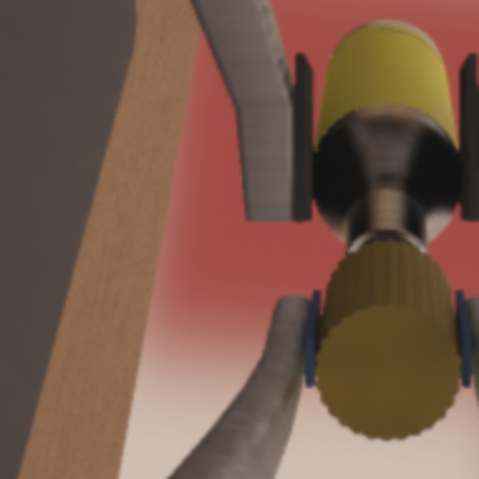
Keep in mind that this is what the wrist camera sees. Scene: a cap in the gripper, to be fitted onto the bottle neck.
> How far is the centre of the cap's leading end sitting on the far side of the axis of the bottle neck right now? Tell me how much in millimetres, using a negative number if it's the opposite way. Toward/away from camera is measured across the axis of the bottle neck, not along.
-3

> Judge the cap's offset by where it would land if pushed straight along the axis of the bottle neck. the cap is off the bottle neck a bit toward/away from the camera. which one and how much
toward, 3 mm

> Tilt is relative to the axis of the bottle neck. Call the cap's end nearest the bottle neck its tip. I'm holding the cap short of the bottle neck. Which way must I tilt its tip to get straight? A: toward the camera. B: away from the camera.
A

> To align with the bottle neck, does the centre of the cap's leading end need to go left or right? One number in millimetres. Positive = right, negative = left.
0

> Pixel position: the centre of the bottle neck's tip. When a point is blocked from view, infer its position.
(386, 266)

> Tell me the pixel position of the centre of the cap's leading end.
(388, 300)

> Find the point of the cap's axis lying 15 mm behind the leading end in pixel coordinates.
(388, 345)

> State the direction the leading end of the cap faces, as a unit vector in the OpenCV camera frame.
[0.00, -0.21, 0.98]

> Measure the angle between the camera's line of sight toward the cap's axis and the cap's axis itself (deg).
22

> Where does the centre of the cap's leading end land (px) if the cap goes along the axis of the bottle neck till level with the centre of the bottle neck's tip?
(387, 249)
